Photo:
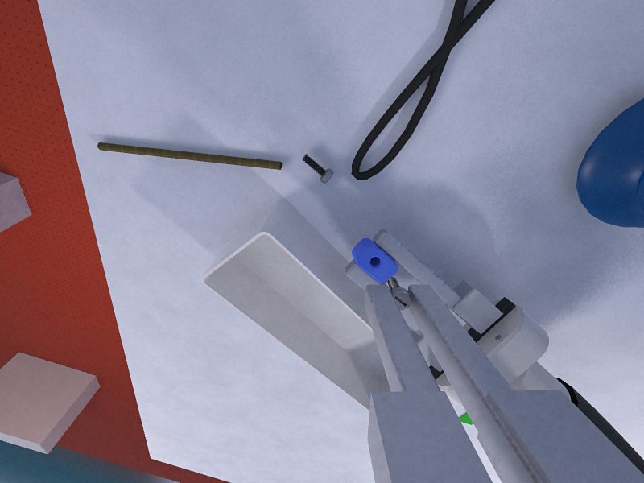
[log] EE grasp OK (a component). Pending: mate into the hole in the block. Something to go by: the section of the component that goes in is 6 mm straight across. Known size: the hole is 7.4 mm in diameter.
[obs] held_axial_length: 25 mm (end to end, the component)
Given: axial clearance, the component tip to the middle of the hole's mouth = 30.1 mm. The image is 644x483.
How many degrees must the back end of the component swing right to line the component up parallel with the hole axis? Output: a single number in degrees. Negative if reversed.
8

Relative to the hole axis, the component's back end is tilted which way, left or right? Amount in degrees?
8 degrees left

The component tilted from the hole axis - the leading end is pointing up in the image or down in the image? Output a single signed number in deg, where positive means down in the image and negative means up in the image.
1

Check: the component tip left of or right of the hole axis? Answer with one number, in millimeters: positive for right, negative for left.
2.1

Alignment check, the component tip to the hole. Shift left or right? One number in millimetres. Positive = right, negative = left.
-2.1
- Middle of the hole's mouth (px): [375, 262]
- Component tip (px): [392, 281]
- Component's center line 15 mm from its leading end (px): [397, 292]
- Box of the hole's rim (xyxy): [370, 257, 380, 267]
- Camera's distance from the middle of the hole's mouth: 21.6 cm
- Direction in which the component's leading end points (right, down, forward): [0.04, -0.30, 0.95]
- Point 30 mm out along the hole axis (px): [388, 281]
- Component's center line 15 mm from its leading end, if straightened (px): [400, 292]
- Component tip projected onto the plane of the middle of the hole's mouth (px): [378, 262]
